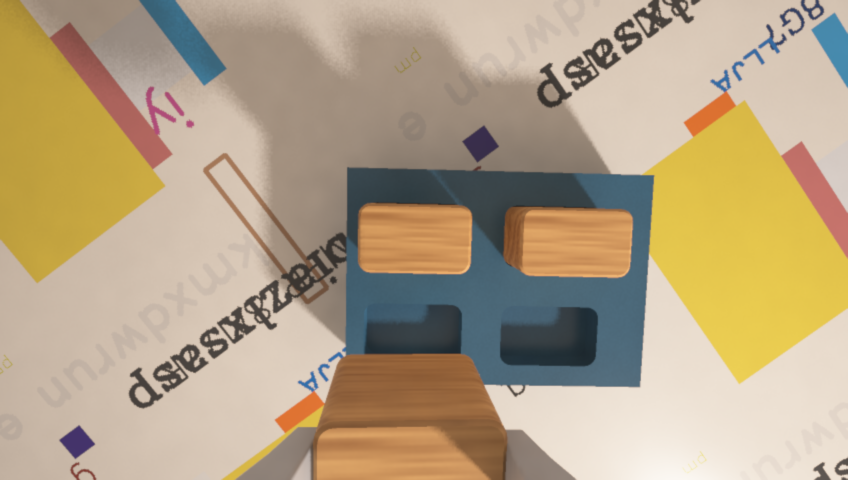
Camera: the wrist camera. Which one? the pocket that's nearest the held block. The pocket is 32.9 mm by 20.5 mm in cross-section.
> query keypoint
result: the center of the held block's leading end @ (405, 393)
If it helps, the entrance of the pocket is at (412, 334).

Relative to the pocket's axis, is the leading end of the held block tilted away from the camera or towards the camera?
Towards
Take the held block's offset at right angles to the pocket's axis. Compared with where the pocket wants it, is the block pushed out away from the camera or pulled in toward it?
Pushed out
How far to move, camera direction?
1 mm toward the camera.
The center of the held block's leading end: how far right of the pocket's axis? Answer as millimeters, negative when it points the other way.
-1
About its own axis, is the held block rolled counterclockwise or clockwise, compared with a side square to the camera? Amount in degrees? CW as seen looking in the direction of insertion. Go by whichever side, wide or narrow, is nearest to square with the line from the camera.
Clockwise, 4.9°
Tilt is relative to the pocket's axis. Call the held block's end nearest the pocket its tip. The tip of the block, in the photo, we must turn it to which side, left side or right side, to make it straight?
right
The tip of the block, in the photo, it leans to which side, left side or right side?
left
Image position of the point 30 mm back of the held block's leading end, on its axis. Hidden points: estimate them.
(411, 477)
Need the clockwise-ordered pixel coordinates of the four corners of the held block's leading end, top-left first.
(339, 356), (471, 355), (468, 428), (339, 431)
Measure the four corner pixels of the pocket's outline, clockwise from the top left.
(364, 303), (462, 305), (460, 364), (363, 362)
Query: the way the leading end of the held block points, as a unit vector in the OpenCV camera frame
[-0.07, -0.11, 0.99]
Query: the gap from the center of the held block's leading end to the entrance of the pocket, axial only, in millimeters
43 mm
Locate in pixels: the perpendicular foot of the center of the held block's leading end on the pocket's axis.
(411, 389)
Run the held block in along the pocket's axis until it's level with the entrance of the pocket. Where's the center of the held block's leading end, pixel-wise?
(408, 336)
